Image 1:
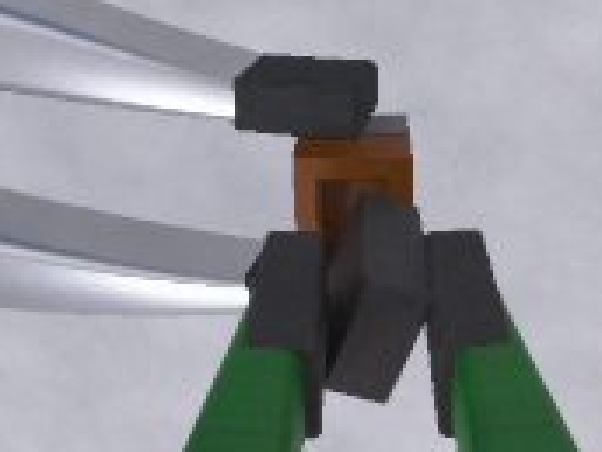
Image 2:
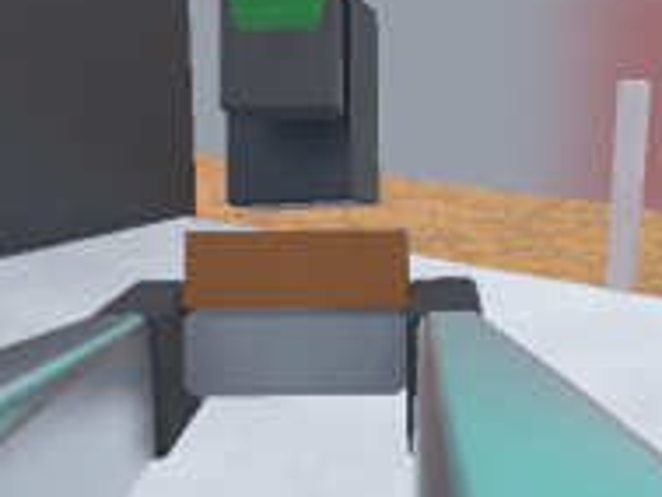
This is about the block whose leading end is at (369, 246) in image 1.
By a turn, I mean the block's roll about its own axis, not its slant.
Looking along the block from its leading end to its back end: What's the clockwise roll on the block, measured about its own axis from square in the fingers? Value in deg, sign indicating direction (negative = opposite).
-20
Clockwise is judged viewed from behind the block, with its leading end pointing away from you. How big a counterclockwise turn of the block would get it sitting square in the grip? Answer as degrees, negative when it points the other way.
20
